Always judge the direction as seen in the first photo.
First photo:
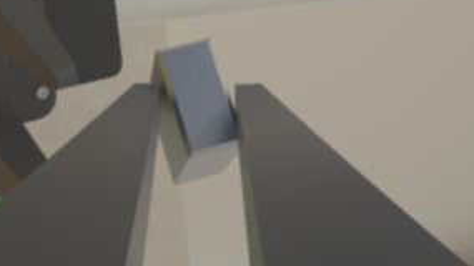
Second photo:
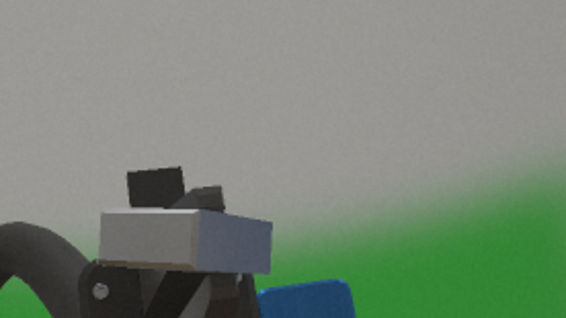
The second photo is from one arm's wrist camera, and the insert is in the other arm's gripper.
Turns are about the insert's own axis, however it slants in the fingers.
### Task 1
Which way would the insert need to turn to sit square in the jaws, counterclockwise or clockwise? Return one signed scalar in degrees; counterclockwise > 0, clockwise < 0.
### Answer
-17
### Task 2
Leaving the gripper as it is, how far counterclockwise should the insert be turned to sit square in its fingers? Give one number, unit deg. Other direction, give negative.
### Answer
-17
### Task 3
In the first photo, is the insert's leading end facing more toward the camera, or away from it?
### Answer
away
